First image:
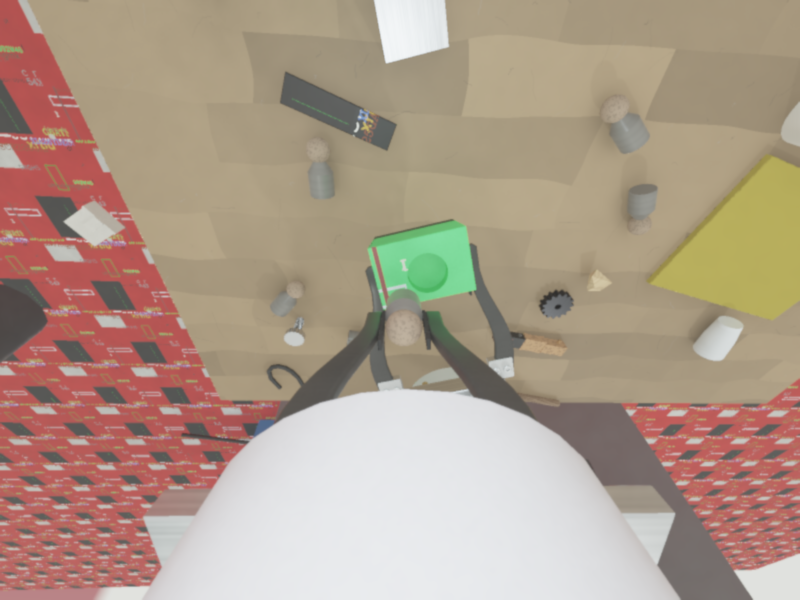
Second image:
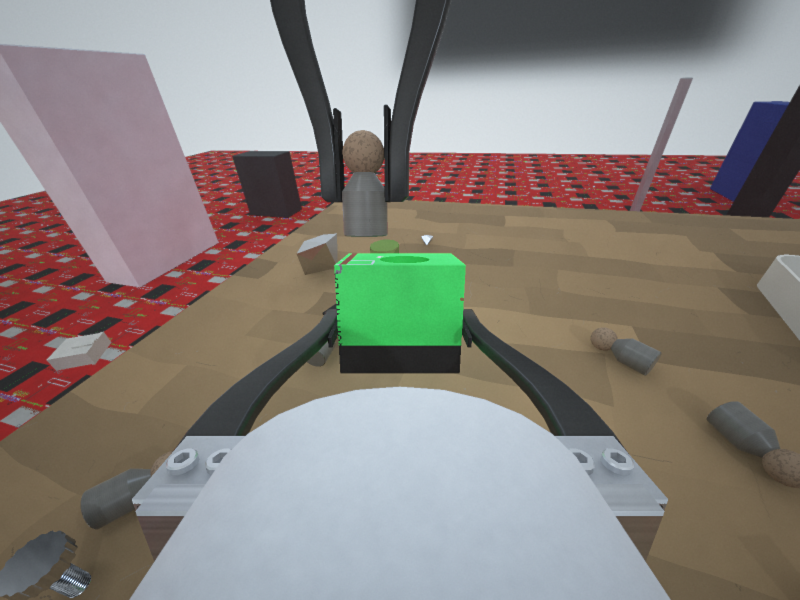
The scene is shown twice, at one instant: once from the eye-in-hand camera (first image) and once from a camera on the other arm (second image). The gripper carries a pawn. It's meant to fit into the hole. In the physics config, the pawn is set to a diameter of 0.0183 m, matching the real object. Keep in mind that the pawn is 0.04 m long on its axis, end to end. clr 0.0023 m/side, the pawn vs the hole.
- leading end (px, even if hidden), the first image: (403, 304)
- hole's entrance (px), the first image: (427, 273)
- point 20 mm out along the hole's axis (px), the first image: (430, 283)
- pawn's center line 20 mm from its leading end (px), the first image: (403, 318)
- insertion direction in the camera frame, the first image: [0.01, -0.32, 0.95]
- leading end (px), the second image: (366, 235)
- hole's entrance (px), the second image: (404, 259)
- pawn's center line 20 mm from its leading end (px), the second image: (364, 185)
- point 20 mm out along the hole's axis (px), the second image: (404, 214)
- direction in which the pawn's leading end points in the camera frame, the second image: [0.00, 0.96, 0.27]
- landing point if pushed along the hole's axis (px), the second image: (366, 262)
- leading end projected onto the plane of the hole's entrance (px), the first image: (403, 297)
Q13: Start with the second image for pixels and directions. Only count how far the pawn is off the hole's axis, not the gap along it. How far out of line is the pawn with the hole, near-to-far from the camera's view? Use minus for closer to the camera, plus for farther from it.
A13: -10.2 mm
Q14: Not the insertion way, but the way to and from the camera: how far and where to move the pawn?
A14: 10.2 mm farther from the camera
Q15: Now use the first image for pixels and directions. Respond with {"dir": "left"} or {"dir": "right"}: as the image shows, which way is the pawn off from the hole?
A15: {"dir": "left"}
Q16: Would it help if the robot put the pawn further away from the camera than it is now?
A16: No
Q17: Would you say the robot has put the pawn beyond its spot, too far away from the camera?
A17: Yes
